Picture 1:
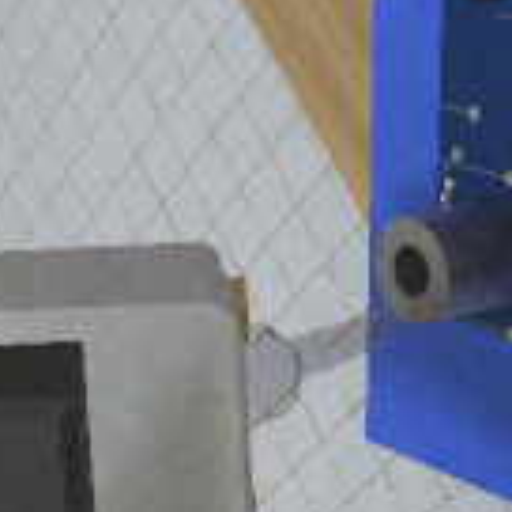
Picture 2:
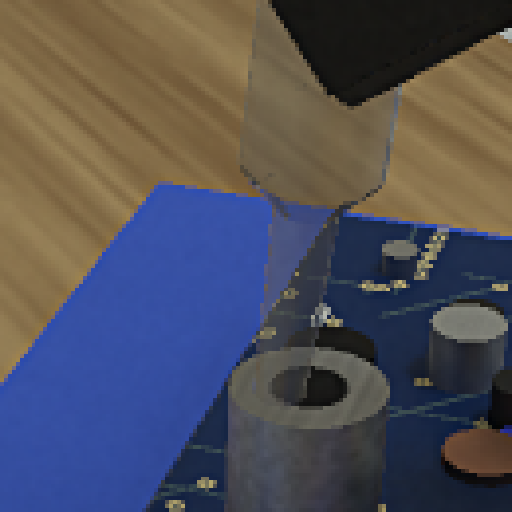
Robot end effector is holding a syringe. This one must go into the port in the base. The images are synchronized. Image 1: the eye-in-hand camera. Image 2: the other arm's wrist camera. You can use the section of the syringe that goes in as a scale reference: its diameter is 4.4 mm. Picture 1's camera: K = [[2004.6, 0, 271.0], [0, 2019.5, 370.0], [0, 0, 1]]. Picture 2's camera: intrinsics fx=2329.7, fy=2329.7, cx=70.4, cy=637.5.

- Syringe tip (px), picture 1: (387, 325)
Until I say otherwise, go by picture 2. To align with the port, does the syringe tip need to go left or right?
Right
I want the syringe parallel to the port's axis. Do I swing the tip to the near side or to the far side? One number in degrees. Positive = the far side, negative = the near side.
-4
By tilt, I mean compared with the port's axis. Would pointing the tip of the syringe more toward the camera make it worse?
No
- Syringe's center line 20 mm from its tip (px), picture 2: (316, 137)
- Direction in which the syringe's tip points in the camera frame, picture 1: [0.72, -0.27, 0.64]
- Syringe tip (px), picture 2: (279, 392)
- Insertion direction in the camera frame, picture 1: [0.79, -0.20, 0.59]
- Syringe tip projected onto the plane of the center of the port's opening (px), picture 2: (277, 423)
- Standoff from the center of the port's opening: 2.6 mm
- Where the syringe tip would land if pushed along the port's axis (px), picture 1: (405, 320)
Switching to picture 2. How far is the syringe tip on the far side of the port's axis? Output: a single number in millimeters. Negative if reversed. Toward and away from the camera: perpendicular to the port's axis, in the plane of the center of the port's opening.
-5.2
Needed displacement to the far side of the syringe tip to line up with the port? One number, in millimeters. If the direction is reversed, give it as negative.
5.2
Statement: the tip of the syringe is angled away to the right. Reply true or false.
false
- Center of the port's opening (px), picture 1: (410, 271)
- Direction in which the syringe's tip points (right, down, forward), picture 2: [-0.06, 0.75, 0.66]
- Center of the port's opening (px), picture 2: (309, 386)
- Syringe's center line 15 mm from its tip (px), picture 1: (286, 362)
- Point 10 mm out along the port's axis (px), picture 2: (316, 263)
